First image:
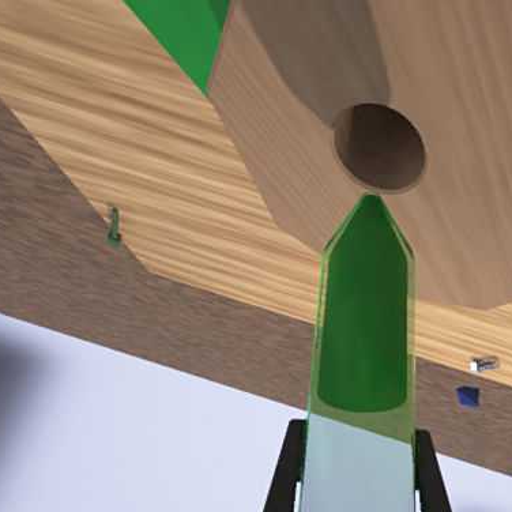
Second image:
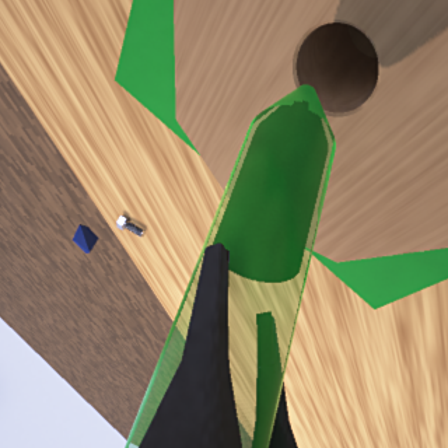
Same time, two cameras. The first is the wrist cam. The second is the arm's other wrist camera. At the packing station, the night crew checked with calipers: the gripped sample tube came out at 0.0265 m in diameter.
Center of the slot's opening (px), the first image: [378, 154]
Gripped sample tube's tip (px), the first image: [370, 200]
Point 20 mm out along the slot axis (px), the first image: [357, 209]
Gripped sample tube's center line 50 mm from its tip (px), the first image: [364, 342]
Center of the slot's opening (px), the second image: [334, 72]
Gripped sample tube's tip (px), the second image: [306, 93]
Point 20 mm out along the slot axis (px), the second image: [310, 97]
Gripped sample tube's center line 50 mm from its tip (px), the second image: [270, 211]
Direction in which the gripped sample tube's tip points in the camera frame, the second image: [0.26, -0.84, 0.48]
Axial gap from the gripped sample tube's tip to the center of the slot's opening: 11 mm
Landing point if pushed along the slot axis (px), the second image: [318, 80]
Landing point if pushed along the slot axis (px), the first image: [381, 171]
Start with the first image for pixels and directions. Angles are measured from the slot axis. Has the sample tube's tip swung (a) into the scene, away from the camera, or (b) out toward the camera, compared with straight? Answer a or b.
a
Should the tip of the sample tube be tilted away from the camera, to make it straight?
No
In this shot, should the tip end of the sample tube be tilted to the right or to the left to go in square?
It should be tilted to the right.
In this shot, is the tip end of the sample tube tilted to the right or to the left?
It's tilted to the left.
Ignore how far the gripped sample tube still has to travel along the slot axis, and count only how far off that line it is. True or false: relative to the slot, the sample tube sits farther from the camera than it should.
True
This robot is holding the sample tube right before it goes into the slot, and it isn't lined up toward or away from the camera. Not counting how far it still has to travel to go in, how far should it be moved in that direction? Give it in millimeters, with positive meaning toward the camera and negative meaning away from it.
+6 mm
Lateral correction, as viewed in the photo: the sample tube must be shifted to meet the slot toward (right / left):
Left
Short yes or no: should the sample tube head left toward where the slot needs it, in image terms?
Yes
